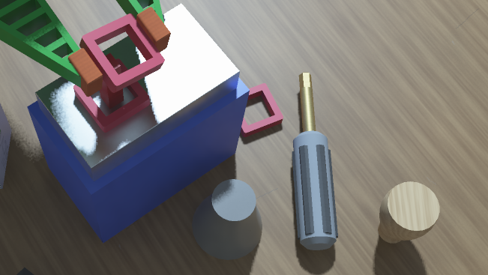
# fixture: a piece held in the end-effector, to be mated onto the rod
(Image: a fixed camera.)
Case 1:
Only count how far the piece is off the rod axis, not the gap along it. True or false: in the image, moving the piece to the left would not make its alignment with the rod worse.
True

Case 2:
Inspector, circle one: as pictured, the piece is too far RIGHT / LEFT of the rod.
Right

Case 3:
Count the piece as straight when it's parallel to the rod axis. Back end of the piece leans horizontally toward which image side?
Right

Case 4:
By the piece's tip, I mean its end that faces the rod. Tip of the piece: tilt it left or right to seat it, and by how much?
Right by 15°
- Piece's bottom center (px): (120, 56)
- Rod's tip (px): (107, 63)
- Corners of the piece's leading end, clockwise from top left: (78, 44), (127, 20), (161, 68), (112, 94)
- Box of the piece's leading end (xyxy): [78, 20, 161, 94]
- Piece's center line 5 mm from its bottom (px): (123, 50)
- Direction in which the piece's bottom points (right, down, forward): [-0.29, 0.37, 0.88]
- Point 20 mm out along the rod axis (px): (104, 39)
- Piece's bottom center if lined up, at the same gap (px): (106, 56)
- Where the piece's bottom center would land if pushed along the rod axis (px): (121, 63)
